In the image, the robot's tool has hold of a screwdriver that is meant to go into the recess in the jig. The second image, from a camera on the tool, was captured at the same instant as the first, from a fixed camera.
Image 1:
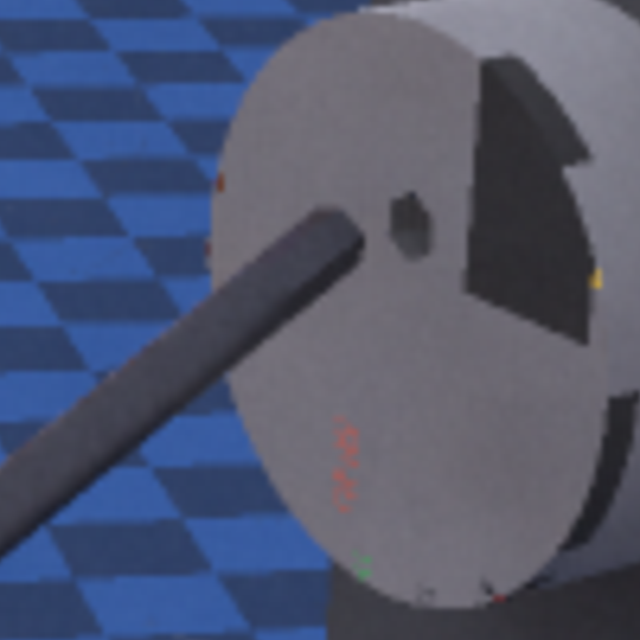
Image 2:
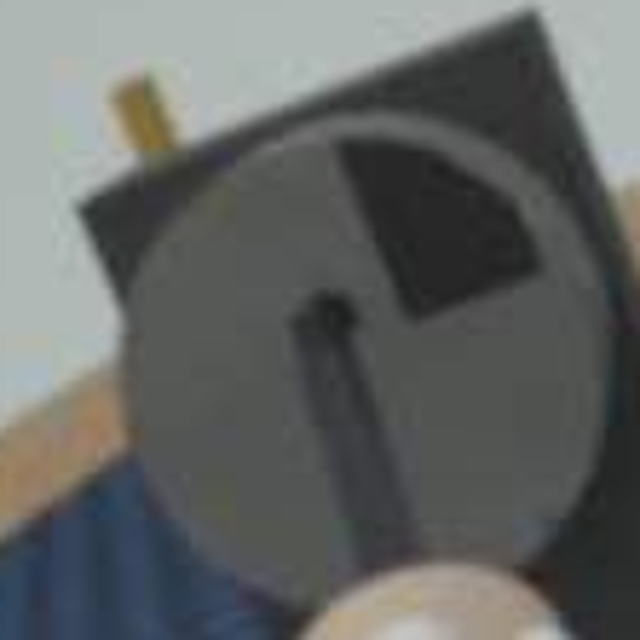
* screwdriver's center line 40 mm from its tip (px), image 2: (387, 554)

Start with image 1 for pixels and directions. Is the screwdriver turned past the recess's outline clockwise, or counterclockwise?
clockwise

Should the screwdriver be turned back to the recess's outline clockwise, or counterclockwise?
counterclockwise

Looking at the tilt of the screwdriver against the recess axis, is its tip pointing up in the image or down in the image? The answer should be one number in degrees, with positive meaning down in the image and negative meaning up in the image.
-21

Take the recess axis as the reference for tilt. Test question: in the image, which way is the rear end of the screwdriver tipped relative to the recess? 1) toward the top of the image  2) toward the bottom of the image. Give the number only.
2

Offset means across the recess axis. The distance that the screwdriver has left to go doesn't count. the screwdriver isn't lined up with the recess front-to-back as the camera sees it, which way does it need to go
back, away from the camera
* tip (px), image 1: (341, 233)

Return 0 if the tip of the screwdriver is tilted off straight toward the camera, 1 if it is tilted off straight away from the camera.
1

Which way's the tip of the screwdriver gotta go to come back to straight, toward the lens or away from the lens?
Toward
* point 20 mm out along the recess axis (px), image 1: (219, 268)
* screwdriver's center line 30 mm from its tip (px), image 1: (107, 425)
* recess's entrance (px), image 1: (410, 227)
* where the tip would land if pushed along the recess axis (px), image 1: (417, 217)
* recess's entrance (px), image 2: (331, 317)
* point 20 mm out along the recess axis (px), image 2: (291, 373)
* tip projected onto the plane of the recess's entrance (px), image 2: (333, 304)
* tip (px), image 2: (318, 325)
